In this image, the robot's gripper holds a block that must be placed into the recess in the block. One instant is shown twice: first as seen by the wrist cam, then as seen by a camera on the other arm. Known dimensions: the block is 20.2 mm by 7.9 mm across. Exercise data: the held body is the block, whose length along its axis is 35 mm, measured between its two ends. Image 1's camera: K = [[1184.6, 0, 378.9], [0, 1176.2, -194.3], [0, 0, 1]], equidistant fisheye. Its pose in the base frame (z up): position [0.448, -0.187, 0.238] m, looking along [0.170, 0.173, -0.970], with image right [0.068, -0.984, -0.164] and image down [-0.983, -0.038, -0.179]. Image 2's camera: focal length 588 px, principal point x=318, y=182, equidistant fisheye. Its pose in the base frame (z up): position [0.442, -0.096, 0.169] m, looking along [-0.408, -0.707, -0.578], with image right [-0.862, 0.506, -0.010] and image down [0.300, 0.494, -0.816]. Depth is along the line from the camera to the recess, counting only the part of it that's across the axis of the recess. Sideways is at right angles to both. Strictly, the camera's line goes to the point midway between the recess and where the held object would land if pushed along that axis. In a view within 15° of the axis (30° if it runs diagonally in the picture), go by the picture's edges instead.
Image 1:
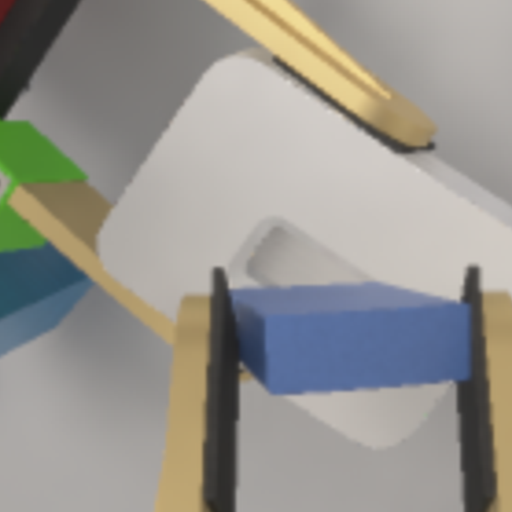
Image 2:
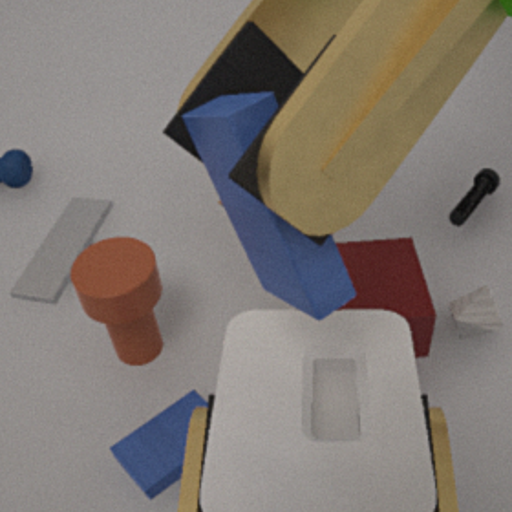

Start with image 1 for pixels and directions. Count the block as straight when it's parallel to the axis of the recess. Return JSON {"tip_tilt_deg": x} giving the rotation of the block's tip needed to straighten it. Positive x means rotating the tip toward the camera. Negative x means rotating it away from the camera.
{"tip_tilt_deg": 20}

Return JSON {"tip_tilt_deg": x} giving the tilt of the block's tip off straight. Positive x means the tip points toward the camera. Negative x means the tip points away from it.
{"tip_tilt_deg": -20}

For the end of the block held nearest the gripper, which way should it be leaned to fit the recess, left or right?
left

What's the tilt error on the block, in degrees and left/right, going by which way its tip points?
12° left

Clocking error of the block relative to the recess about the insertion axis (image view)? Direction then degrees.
CCW 36 deg

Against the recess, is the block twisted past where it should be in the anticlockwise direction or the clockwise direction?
anticlockwise

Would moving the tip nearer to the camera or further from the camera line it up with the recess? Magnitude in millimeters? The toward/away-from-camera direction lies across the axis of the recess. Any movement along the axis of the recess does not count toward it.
Further, 5.5 mm

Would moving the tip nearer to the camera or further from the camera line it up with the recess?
Further

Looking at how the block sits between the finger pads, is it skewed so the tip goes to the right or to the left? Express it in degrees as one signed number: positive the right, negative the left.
-12

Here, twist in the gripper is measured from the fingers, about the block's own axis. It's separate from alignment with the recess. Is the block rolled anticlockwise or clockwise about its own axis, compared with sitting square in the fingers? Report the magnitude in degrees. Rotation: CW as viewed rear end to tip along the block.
Anticlockwise, 2°
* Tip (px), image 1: x=304, y=316
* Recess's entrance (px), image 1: x=316, y=291
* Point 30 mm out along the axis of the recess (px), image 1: x=281, y=359
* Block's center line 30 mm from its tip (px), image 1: x=360, y=344
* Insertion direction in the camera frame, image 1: [0.09, 0.12, 0.99]
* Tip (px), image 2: x=306, y=291
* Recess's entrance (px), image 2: x=335, y=390
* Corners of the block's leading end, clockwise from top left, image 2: x=262, y=289, x=296, y=266, x=358, y=294, x=319, y=322
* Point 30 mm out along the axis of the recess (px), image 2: x=338, y=274
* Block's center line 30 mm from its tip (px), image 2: x=235, y=132
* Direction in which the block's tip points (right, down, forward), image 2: [0.36, 0.88, 0.32]
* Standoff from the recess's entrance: 26.8 mm
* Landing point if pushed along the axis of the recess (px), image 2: x=308, y=392
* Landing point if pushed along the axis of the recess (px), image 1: x=332, y=261

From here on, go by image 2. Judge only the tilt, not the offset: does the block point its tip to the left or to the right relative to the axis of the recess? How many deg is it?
Right, 21°

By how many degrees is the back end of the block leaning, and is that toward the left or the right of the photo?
21°, toward the left.
